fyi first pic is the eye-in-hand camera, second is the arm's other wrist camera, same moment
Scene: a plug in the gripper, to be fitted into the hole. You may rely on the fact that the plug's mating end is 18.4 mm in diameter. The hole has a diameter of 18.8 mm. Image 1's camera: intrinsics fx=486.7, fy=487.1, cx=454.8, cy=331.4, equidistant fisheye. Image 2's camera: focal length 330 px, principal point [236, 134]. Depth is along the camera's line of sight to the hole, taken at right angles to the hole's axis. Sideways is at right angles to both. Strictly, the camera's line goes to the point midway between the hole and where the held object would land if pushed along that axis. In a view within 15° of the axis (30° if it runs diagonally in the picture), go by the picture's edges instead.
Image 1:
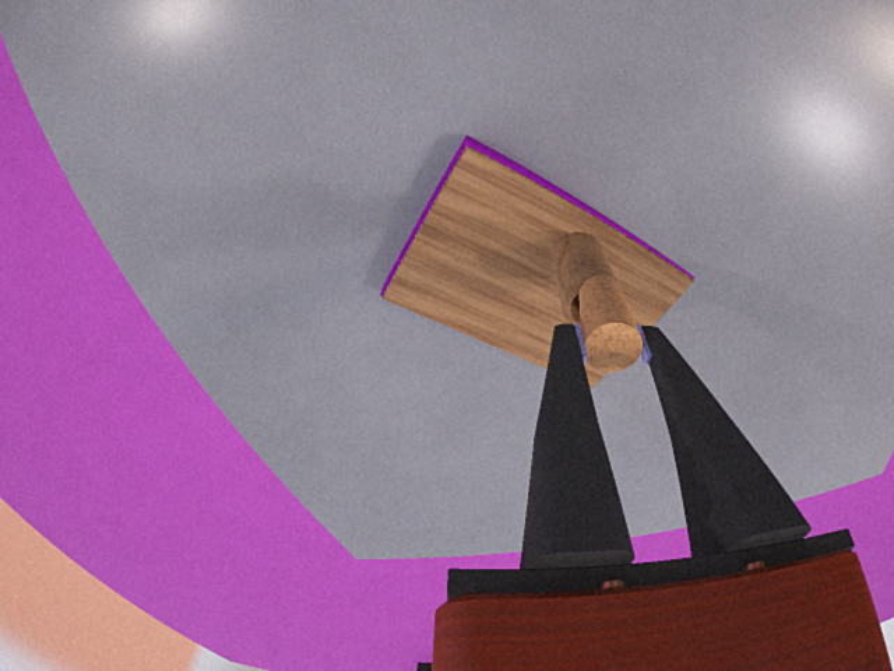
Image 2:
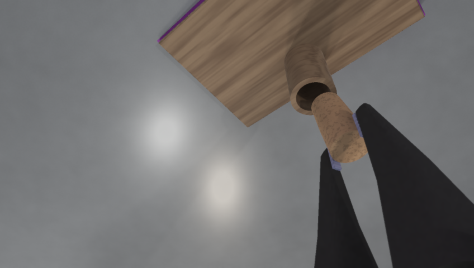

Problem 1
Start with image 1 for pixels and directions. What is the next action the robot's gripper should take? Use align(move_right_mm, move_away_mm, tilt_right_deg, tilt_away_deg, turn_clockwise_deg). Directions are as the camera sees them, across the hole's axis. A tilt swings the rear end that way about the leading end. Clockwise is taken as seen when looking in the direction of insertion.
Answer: align(-3.9, 6.8, 2, 8, 0)
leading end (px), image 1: [599, 294]
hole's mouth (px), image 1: [593, 306]
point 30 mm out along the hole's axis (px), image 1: [608, 358]
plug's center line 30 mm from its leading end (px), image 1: [610, 338]
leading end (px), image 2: [325, 105]
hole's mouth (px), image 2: [313, 97]
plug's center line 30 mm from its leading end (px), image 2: [346, 139]
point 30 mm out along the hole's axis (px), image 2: [323, 133]
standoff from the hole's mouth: 2.2 mm
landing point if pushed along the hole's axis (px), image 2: [325, 102]
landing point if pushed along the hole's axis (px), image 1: [598, 290]
